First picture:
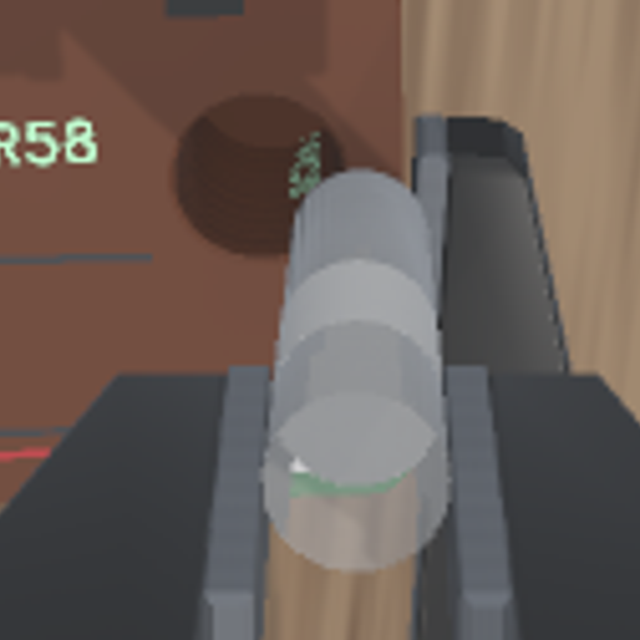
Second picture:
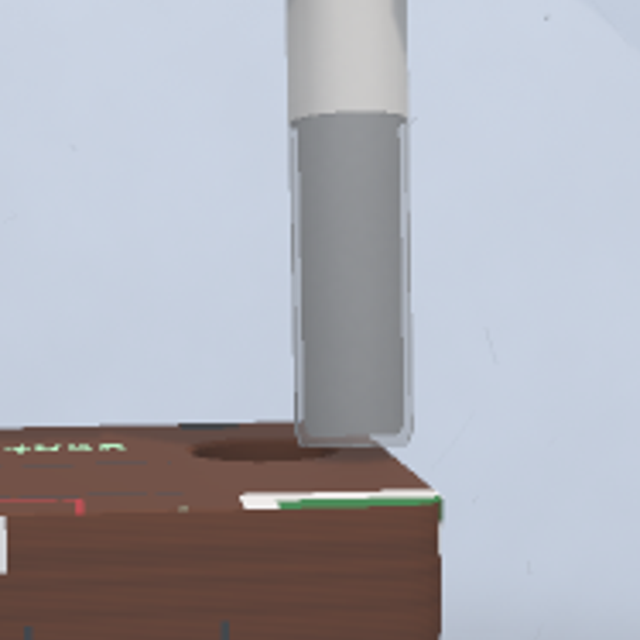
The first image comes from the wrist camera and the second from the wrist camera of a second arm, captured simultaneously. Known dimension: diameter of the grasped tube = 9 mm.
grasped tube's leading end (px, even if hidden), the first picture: (360, 232)
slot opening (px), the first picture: (259, 180)
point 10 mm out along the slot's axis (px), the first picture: (253, 236)
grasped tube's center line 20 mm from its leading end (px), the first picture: (359, 316)
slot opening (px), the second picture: (262, 449)
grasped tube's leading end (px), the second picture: (354, 445)
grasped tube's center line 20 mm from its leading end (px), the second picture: (349, 180)
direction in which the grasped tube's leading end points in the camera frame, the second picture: [0.02, 1.00, 0.05]
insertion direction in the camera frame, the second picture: [0.01, 0.98, 0.19]
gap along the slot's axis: 0.7 mm
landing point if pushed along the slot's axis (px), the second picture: (354, 454)
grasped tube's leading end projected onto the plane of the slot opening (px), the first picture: (360, 228)
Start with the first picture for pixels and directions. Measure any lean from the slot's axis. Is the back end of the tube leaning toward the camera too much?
Yes
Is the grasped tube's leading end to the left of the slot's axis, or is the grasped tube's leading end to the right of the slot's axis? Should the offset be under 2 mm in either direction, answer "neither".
right
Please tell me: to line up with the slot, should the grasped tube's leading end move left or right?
left
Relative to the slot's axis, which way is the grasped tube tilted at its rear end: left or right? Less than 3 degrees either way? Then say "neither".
neither
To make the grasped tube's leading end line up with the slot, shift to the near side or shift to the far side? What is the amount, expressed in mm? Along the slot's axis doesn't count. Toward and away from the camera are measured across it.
3.2 mm to the near side
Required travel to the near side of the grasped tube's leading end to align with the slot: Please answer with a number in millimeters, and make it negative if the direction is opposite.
3.2
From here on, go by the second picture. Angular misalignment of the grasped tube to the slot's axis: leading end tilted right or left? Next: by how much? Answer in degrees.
1 degree right
